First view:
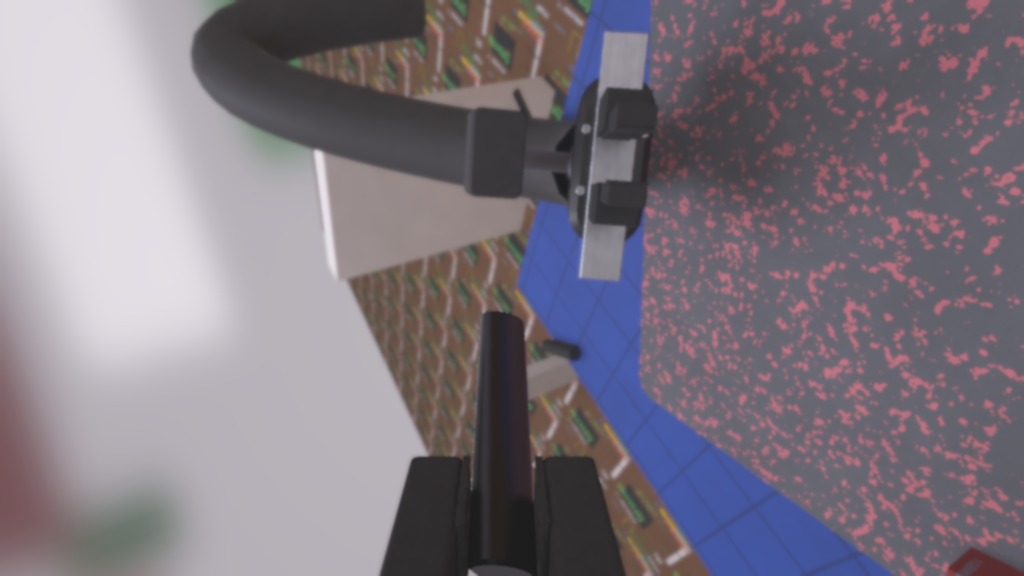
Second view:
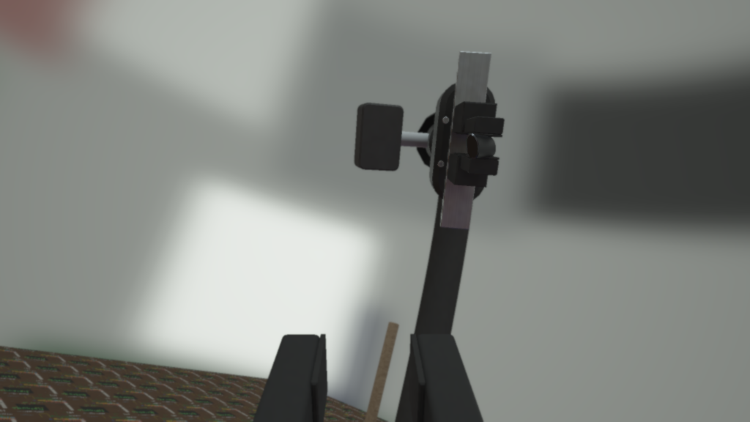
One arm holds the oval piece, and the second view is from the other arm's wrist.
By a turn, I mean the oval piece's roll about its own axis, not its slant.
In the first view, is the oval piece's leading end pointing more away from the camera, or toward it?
away
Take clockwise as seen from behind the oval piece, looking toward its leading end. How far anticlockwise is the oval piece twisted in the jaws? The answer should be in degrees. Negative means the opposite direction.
-17
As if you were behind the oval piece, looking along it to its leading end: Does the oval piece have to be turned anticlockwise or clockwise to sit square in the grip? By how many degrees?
17° anticlockwise
